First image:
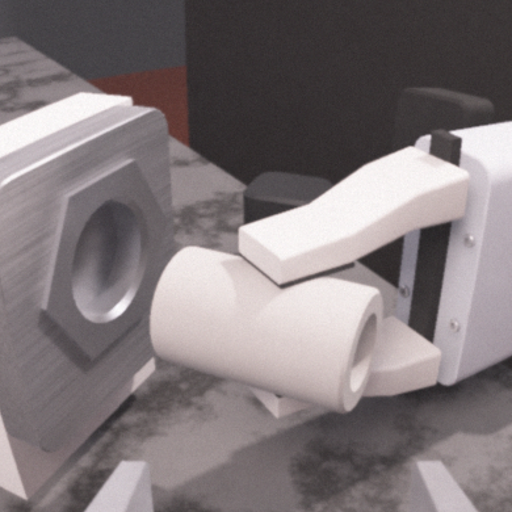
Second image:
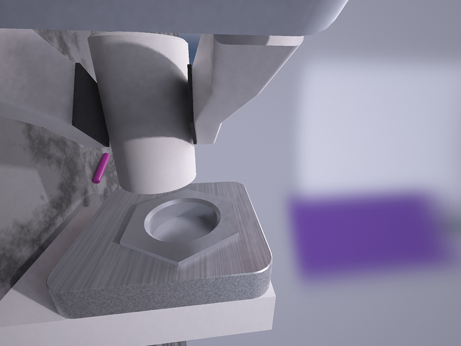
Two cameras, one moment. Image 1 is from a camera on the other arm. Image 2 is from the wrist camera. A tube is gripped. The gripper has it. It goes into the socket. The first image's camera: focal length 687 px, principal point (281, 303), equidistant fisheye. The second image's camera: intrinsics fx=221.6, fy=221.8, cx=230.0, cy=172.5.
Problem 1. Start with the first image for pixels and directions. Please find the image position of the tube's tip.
(182, 304)
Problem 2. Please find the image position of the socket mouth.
(112, 260)
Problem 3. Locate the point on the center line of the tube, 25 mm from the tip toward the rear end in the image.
(252, 322)
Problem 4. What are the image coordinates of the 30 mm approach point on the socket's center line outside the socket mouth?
(190, 279)
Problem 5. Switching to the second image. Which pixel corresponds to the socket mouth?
(183, 216)
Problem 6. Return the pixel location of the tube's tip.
(159, 176)
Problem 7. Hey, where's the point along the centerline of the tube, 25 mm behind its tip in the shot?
(152, 127)
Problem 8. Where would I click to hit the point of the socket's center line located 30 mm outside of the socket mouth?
(178, 168)
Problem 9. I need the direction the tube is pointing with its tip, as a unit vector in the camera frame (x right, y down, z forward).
[-0.01, 0.91, 0.40]
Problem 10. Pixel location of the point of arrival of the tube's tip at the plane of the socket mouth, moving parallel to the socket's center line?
(165, 218)
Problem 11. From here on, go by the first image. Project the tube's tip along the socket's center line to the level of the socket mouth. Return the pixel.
(116, 286)
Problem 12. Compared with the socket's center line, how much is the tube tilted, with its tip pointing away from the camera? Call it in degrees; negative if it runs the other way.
0
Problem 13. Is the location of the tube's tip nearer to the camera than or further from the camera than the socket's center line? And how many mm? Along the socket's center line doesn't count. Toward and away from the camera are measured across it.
6 mm further
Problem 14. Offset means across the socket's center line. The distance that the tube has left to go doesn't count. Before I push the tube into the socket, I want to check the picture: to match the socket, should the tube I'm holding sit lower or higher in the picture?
higher
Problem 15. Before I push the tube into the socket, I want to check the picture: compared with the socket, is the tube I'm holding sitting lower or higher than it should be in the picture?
lower
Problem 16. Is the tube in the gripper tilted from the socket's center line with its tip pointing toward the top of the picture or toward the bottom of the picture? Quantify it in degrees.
0°
